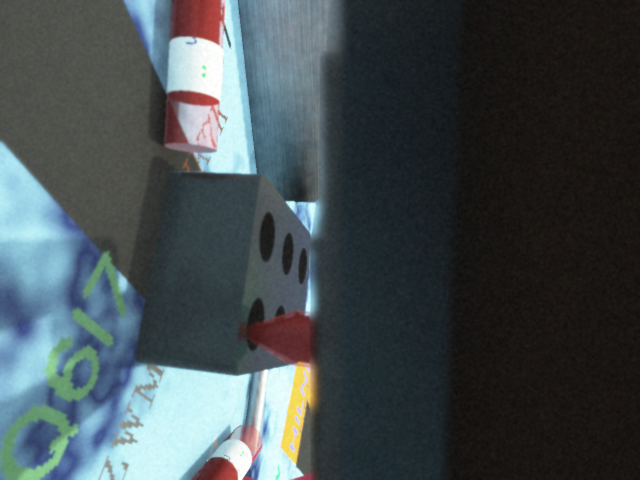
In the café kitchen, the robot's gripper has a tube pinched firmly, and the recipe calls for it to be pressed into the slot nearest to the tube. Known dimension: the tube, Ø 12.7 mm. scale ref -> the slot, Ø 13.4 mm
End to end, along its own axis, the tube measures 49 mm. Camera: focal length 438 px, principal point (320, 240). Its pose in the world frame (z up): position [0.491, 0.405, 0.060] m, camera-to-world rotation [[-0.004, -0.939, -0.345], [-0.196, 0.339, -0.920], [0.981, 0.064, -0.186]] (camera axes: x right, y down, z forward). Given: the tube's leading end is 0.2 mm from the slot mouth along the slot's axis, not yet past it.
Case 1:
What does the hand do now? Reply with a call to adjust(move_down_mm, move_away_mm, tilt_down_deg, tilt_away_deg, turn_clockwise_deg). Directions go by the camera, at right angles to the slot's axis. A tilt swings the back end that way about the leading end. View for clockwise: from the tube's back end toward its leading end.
adjust(-2.1, 5.3, 0, 2, 0)

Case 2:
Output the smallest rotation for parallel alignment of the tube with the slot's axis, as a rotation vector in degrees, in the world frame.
[2, -1, 0]

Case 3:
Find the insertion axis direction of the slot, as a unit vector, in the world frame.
[0.00, 0.00, -1.00]

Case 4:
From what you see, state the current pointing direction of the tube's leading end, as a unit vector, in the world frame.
[-0.01, -0.03, -1.00]

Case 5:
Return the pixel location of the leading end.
(248, 332)

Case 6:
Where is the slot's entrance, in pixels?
(256, 324)

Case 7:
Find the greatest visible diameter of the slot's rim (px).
54 px

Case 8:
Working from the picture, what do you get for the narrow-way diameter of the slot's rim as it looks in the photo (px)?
16 px

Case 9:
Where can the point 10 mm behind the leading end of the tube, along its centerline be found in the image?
(288, 336)

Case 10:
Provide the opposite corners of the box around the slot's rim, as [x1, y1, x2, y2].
[246, 297, 264, 351]

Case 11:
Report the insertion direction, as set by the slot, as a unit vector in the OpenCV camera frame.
[-0.98, -0.06, 0.19]

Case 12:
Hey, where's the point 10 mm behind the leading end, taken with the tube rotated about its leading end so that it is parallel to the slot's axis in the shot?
(289, 336)

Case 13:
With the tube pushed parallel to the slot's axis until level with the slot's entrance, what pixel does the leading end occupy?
(248, 332)

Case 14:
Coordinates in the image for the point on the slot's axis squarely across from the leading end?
(256, 324)
